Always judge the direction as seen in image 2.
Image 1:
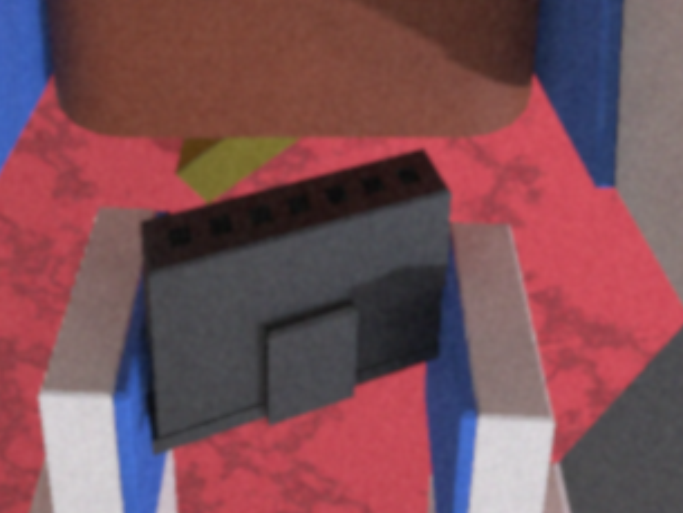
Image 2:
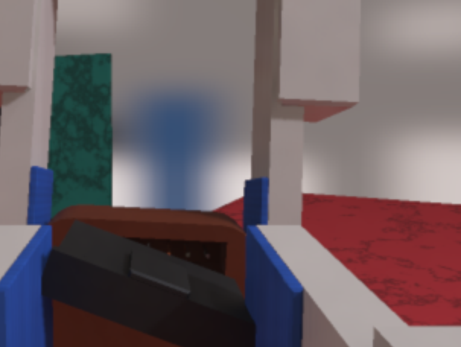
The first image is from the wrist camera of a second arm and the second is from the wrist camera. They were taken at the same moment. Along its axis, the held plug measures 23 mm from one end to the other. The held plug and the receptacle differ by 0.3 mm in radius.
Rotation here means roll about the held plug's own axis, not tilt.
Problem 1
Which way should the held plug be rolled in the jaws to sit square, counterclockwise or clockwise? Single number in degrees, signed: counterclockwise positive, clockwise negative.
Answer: 21
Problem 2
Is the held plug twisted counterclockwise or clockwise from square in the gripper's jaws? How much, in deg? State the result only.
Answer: clockwise, 21°
